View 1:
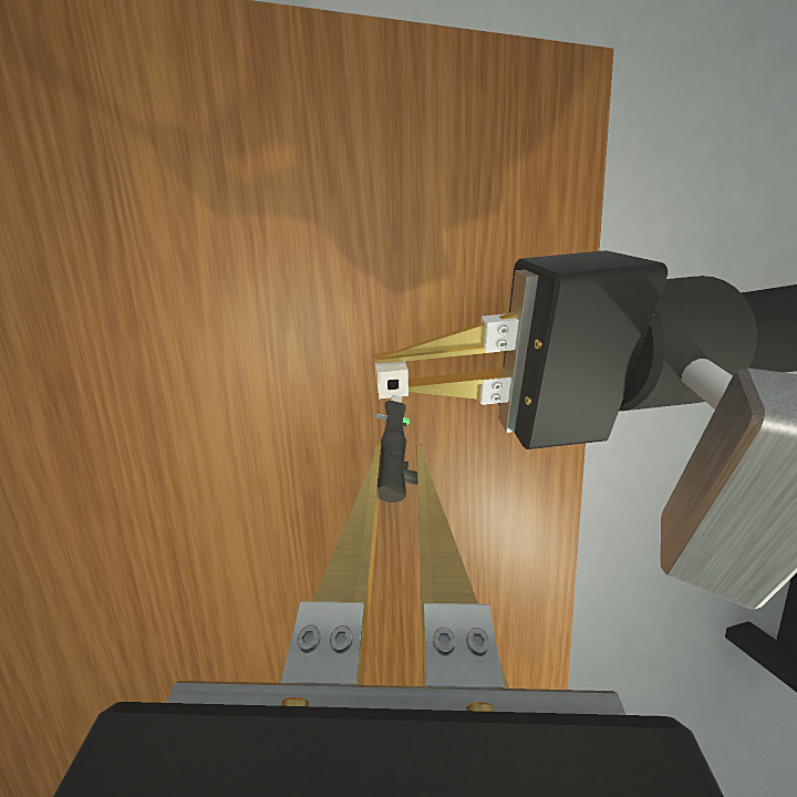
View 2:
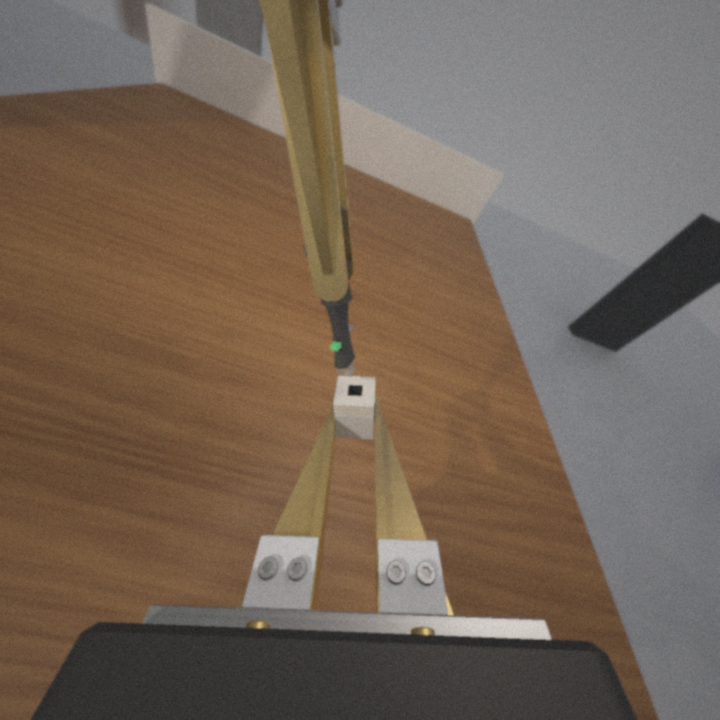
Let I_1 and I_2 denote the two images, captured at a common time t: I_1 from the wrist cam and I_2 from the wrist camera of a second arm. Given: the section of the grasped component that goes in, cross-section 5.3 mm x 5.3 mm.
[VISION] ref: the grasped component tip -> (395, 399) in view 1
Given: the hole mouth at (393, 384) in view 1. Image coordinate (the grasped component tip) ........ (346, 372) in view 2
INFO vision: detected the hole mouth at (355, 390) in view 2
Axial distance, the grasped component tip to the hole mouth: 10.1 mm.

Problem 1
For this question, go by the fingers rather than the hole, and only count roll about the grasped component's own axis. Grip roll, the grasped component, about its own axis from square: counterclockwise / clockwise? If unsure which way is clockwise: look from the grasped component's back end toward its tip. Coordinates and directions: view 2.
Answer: Clockwise
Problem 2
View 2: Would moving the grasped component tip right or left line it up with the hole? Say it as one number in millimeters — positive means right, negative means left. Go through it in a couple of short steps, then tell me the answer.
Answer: Tip at (346, 372), hole at (355, 390)
Gap along the axis ≈ 10.1 mm
Pushed straight in, it lands at (347, 389)
Its miss has a component of 7.7 px left
Scale that way ≈ 2.38 px/mm
Offset = 7.7 / 2.38 = 3.2 mm
Answer: 3.2
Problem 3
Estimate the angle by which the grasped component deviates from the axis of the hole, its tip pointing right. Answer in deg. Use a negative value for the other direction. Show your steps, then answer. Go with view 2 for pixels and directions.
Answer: Tip at (346, 372)
20 mm back along its center line: (340, 327)
If it were straight, that would be at (344, 331)
The difference has a component of 3.8 px left
At about 2.82 px/mm, that's 3.8 / 2.82 = 1.3 mm
Its back end leans asin(1.3 / 20) = 4° that way, so its tip points right
Answer: 4
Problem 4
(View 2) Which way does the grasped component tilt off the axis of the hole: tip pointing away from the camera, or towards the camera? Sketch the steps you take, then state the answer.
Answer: Tip at (346, 372)
20 mm back along its center line: (340, 327)
If it were straight, that would be at (344, 331)
The difference has a component of 5.8 px away from the camera
At about 1.66 px/mm, that's 5.8 / 1.66 = 3.5 mm
Its back end leans asin(3.5 / 20) = 10° that way, so its tip points towards the camera
Answer: Towards
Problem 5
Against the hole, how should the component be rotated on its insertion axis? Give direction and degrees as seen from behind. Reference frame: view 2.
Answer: Anticlockwise 17°
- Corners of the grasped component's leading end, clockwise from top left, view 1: (392, 394), (402, 396), (399, 404), (389, 402)
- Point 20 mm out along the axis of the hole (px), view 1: (398, 404)
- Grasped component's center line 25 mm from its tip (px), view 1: (394, 433)
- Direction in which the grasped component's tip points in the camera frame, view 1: [0.02, -0.61, 0.79]
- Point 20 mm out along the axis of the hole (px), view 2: (354, 354)
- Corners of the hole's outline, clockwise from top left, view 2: (348, 384), (362, 385), (362, 396), (347, 395)
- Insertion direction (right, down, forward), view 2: [0.01, 0.74, 0.67]
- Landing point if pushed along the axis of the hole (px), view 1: (393, 389)
